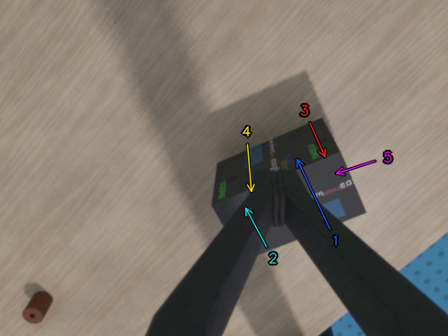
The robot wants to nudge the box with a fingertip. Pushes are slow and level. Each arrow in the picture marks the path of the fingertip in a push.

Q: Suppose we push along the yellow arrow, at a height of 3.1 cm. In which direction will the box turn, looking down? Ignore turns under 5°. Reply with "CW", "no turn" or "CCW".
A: CCW
